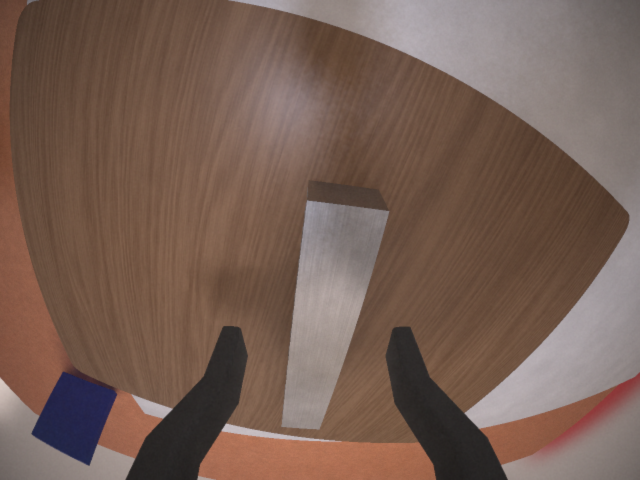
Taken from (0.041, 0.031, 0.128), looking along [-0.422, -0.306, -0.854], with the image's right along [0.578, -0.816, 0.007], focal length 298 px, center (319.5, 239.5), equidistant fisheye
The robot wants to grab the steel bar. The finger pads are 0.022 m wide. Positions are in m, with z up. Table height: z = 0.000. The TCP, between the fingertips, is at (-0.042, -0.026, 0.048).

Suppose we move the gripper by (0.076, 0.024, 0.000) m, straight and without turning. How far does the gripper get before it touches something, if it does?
All the way

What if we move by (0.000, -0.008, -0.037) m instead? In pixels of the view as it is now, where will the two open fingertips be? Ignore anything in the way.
(270, 294) and (386, 294)

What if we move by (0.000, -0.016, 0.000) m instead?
(276, 356) and (412, 353)

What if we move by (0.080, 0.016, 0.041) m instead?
(325, 250) and (596, 248)

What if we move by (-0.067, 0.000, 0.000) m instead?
(198, 395) and (303, 403)
